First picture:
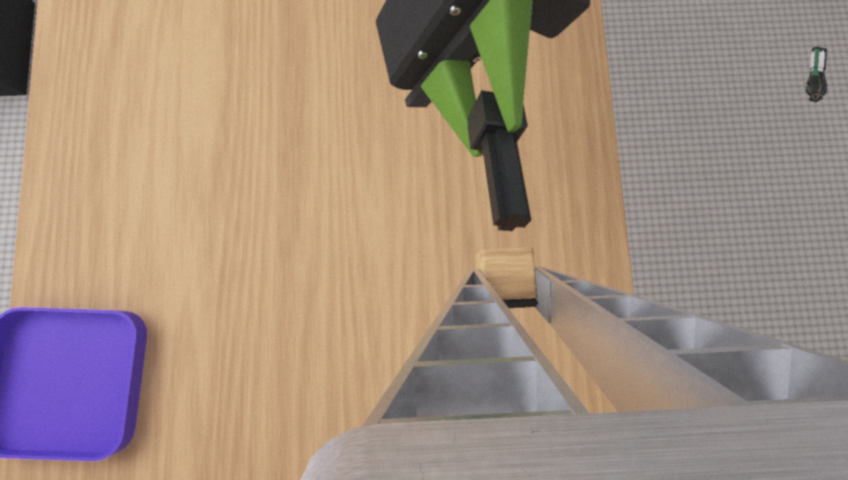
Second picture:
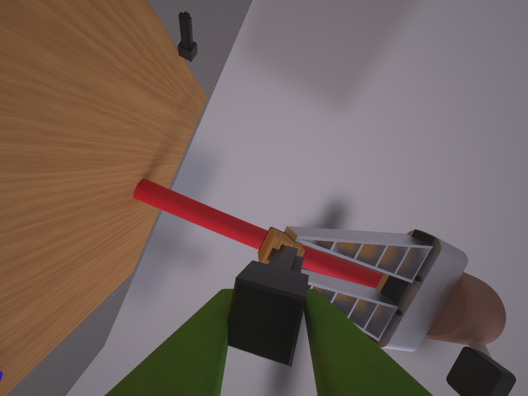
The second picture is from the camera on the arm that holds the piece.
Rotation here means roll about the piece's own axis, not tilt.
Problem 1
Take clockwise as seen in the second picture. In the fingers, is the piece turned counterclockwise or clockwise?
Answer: clockwise
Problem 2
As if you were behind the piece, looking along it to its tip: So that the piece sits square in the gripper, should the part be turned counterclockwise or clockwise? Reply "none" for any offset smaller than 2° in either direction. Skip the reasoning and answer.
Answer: counterclockwise
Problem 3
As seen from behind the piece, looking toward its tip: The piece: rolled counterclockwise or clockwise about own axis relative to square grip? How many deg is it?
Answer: 11.3° clockwise
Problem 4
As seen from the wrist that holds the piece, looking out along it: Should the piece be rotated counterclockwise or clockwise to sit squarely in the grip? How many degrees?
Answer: 11.3° counterclockwise
